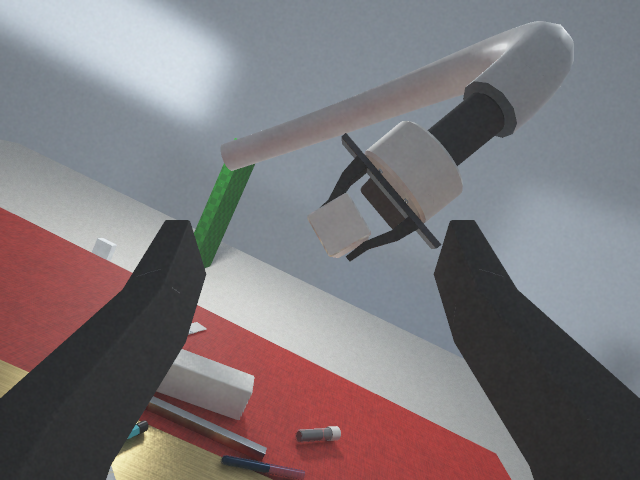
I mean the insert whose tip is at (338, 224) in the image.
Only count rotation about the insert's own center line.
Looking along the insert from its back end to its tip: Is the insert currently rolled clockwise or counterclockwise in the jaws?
Counterclockwise

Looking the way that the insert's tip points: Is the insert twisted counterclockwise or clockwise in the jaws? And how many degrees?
9° counterclockwise

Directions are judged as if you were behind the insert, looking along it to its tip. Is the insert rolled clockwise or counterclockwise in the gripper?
Counterclockwise

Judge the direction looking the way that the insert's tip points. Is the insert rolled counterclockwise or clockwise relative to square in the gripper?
Counterclockwise
